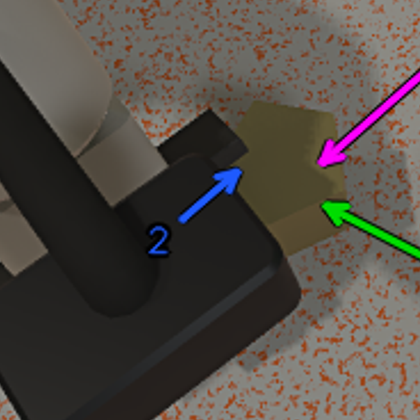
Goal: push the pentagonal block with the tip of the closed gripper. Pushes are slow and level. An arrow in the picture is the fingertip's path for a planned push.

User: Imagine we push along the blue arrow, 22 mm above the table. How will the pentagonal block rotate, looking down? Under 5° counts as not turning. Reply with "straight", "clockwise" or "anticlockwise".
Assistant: clockwise
